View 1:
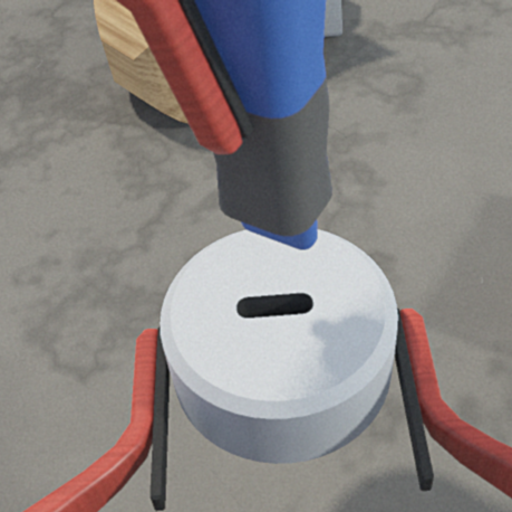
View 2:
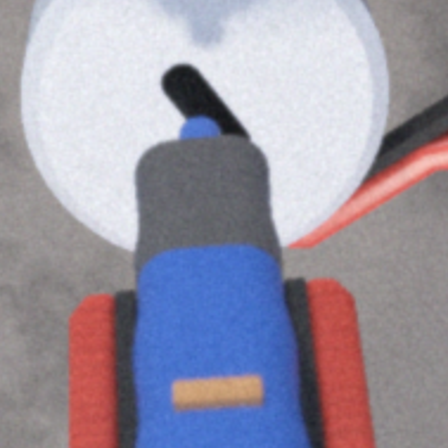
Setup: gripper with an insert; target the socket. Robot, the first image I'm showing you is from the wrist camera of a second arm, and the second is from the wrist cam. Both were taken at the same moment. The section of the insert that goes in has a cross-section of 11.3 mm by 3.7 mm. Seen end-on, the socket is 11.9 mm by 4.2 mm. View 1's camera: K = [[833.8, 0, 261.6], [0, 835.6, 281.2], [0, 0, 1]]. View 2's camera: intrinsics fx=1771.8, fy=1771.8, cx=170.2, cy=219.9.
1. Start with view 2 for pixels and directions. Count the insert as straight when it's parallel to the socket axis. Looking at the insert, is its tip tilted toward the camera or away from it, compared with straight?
toward
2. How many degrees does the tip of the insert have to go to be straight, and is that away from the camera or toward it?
2°, away from the camera
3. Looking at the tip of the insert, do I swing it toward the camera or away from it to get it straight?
Away
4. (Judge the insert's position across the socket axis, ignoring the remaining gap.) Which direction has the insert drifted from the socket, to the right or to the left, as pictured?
It has drifted to the left.
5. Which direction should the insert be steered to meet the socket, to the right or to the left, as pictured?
It should be steered to the right.
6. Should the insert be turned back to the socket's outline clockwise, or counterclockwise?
counterclockwise
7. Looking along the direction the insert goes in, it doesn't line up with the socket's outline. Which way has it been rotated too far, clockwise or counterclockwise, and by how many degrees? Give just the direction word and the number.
clockwise 33
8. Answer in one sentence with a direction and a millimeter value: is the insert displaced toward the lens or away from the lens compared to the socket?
It is displaced 1 mm toward the lens.
